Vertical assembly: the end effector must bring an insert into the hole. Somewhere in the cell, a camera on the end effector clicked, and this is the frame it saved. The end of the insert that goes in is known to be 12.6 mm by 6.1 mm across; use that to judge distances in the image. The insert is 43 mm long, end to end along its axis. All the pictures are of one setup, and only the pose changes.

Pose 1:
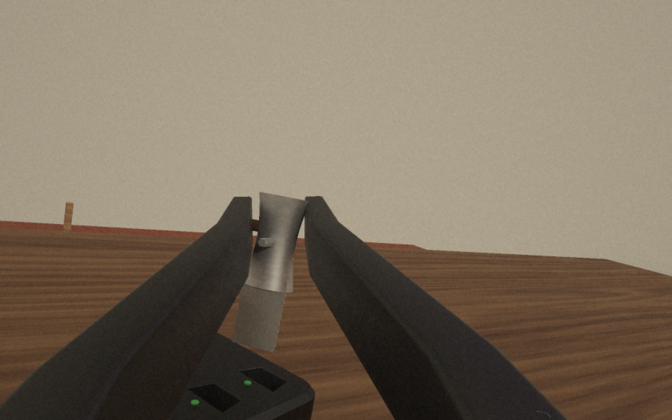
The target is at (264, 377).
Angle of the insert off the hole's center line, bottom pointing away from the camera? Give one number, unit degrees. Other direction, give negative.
-6

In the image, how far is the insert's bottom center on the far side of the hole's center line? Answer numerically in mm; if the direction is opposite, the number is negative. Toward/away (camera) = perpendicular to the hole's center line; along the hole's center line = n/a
-4

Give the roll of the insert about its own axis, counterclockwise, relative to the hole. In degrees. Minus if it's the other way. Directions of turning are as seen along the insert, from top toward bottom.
25

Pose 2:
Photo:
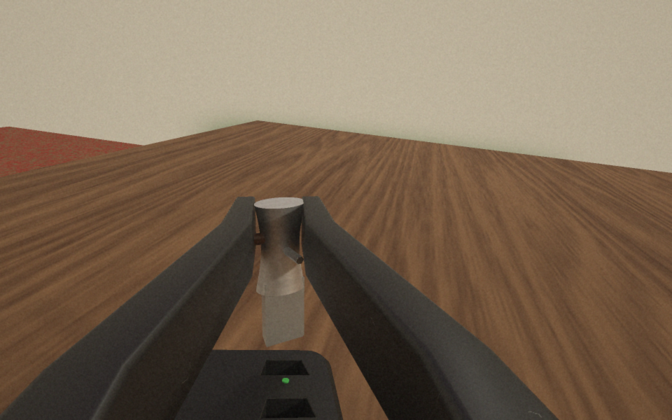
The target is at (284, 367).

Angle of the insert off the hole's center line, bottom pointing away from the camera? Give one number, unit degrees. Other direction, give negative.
0

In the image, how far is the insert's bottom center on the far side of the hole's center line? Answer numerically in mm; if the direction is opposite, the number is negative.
3

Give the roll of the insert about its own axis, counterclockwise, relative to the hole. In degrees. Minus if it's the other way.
23

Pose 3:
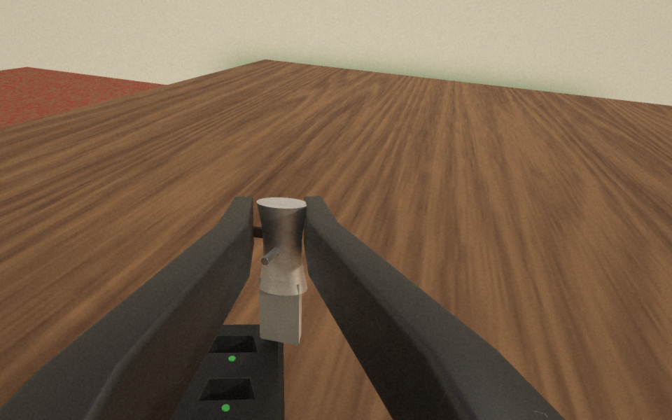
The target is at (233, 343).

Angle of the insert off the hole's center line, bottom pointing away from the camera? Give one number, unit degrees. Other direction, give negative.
-8

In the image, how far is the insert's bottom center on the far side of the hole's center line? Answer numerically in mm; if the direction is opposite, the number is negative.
0

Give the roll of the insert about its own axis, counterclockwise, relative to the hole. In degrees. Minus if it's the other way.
-23

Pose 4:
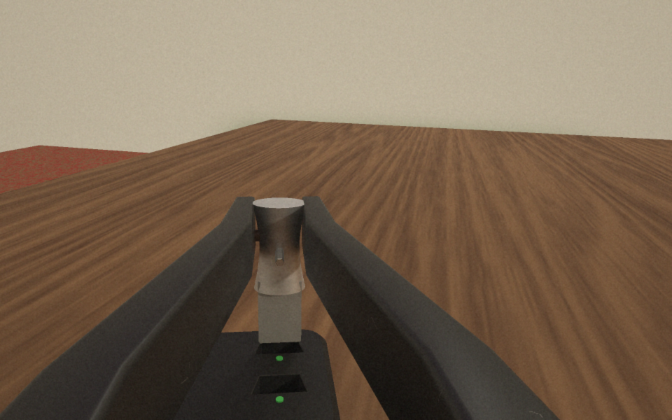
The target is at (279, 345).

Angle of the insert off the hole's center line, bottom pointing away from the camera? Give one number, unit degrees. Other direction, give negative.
0

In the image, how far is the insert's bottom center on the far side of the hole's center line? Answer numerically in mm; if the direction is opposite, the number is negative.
0

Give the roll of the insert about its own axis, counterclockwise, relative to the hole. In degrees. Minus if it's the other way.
0

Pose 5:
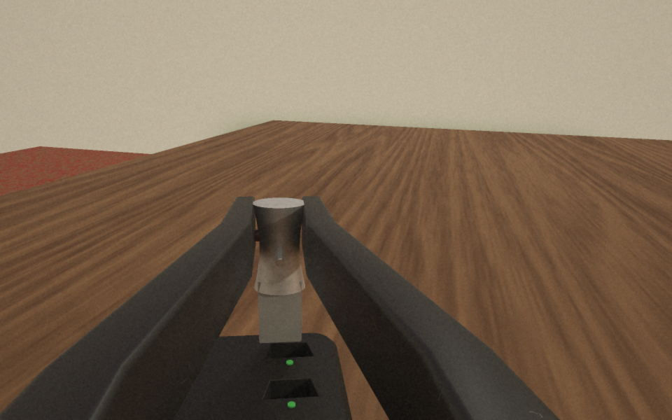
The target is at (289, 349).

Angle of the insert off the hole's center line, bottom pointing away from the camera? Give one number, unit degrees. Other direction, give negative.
0

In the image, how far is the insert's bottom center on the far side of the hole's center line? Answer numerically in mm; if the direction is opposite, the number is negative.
2

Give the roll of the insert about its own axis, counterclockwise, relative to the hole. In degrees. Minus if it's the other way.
0

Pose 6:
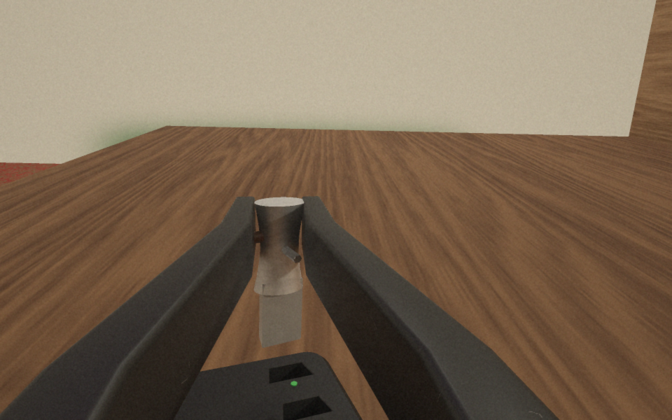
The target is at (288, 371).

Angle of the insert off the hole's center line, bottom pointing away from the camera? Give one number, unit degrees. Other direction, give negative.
-2

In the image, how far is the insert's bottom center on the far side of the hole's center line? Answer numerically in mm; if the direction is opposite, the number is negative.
-6

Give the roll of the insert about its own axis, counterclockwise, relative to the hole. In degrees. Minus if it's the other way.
9

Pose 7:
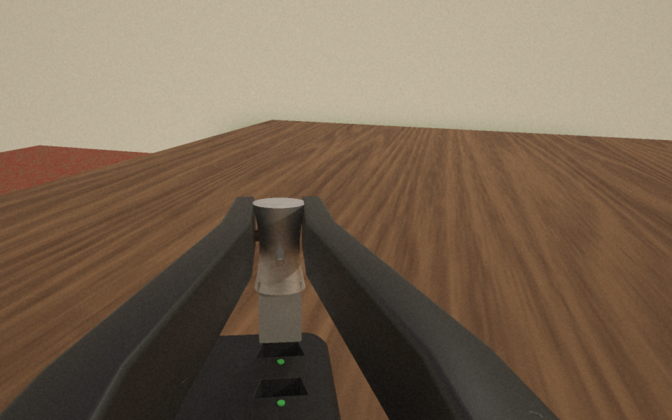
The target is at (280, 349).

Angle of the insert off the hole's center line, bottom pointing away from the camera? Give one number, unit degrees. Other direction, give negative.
0

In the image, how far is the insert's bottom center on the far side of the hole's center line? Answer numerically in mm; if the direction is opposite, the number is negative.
0

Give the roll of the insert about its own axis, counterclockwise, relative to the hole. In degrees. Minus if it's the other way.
0

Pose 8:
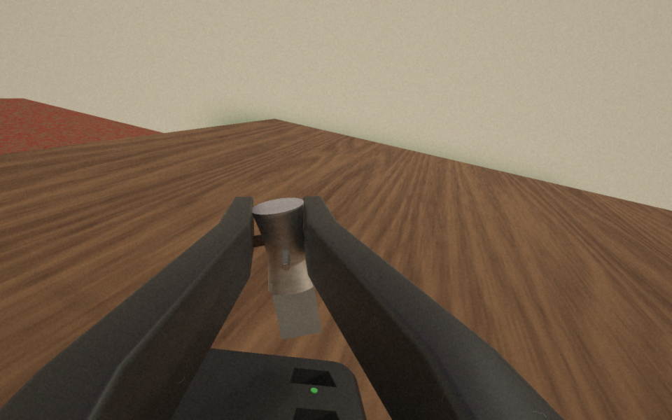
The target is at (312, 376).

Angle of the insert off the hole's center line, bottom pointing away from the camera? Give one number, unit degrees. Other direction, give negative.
9

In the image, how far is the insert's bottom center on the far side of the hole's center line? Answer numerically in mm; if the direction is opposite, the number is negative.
7

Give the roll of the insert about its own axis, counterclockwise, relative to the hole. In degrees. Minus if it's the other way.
0
